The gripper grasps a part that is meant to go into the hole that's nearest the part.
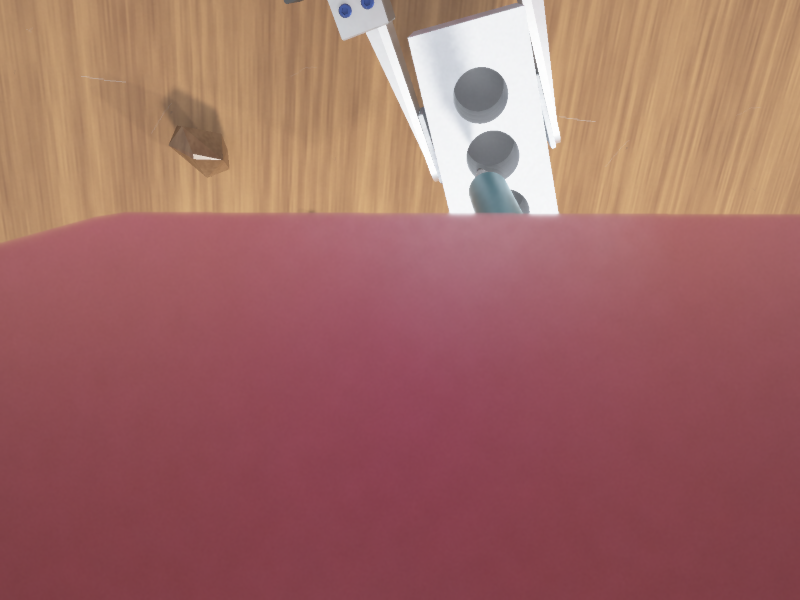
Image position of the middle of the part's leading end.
[479, 169]

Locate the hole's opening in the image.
[492, 157]

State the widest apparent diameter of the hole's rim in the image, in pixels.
54 px

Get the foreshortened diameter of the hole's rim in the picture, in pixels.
51 px

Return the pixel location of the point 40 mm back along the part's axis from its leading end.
[495, 207]

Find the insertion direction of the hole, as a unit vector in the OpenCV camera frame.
[0.08, -0.44, 0.89]

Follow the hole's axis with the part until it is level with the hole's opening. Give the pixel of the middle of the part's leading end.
[478, 162]

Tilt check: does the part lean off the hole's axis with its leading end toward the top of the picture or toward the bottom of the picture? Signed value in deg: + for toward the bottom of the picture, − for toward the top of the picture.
-1

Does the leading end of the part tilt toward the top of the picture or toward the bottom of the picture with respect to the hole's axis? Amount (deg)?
Up, 1°

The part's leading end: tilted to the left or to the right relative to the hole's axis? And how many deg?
Left, 5°

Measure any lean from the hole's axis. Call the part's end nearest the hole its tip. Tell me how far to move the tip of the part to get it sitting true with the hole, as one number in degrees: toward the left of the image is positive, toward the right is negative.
-5°

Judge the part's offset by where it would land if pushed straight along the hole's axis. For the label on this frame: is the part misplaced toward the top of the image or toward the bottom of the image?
Bottom

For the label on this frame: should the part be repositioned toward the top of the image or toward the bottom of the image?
Top
